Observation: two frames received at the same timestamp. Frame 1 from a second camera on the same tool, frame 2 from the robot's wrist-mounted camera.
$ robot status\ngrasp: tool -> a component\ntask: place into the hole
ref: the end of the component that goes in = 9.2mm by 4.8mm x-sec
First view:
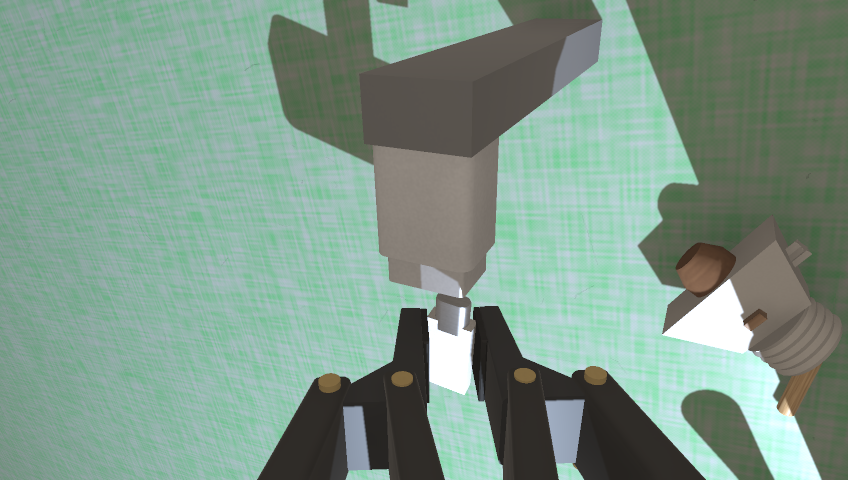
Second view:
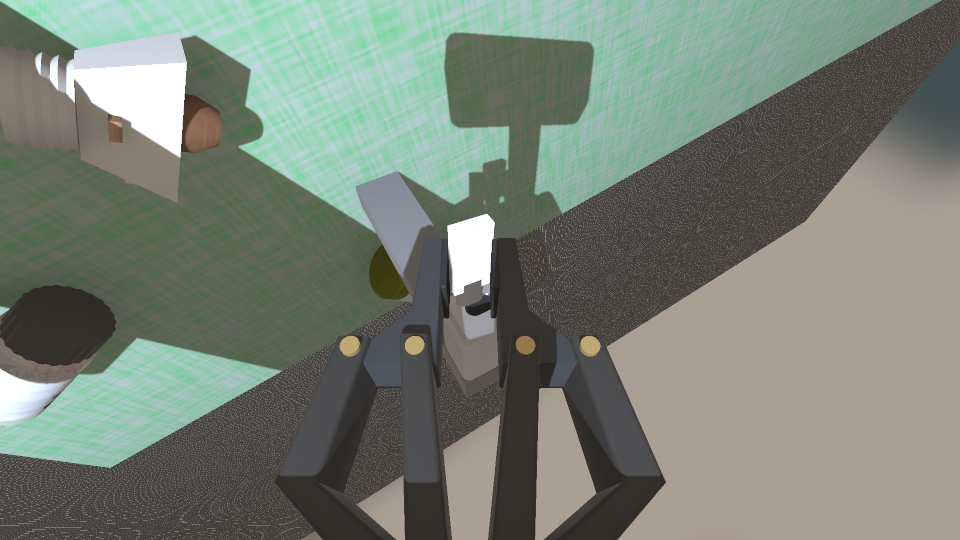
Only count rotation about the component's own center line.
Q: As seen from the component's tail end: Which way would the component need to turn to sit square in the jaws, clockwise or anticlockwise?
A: clockwise
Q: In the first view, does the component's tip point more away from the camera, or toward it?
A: toward
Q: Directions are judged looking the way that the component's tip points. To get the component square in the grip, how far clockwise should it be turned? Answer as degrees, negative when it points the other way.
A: 27.5
